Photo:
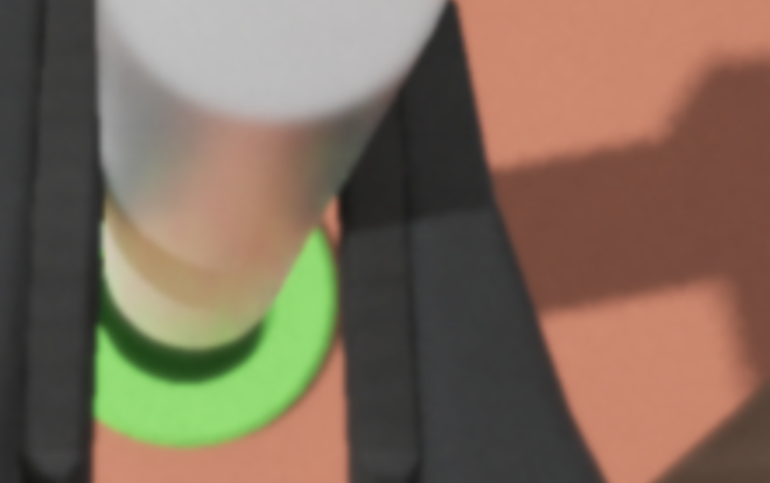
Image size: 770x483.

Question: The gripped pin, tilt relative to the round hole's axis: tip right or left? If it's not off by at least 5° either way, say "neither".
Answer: neither
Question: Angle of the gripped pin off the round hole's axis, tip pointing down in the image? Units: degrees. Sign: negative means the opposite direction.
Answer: 0
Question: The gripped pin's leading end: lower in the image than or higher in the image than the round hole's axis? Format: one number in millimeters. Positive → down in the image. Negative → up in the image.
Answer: 1
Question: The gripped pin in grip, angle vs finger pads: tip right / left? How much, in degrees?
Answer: left, 2°
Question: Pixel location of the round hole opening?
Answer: (186, 294)
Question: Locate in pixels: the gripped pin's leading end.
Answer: (195, 257)
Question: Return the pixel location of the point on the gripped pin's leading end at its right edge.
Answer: (285, 257)
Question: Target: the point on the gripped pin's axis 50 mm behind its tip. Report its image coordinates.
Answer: (247, 50)
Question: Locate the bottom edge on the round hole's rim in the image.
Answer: (186, 385)
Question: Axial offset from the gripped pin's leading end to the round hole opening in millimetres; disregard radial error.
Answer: Can't tell exactly when looking along the axis: about 15 to 31 mm. A side view would help.
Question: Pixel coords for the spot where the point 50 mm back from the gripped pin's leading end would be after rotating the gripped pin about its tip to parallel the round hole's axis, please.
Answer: (246, 46)
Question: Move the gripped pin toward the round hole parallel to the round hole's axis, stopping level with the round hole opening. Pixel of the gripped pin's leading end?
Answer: (183, 306)
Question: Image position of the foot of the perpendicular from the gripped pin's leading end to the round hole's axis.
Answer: (198, 243)
